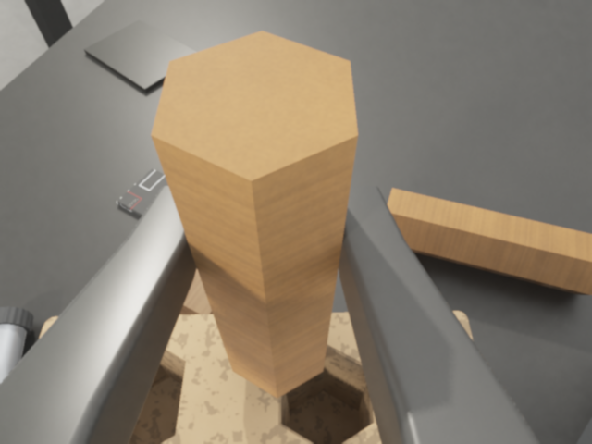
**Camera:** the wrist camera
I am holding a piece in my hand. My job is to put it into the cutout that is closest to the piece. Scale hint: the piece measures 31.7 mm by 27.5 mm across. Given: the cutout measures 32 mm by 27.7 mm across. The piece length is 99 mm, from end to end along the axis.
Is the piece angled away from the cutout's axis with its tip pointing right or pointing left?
left

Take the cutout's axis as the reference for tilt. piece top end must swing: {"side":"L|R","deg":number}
{"side":"L","deg":2}

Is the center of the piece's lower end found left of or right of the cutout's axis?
left

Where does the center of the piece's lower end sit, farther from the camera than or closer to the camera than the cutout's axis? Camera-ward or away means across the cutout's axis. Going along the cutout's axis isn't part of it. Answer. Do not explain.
farther

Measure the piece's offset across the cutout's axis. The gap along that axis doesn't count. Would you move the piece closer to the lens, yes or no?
Yes

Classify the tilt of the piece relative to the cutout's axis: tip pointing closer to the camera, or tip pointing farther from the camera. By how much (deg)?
farther, 2°

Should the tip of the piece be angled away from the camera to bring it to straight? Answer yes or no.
no
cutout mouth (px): [326, 395]
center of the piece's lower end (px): [278, 346]
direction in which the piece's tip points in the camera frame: [0.00, 0.58, 0.82]
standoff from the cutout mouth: 0.0069 m
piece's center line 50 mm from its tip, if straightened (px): [263, 261]
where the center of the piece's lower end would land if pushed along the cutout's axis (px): [279, 354]
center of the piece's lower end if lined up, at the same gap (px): [326, 388]
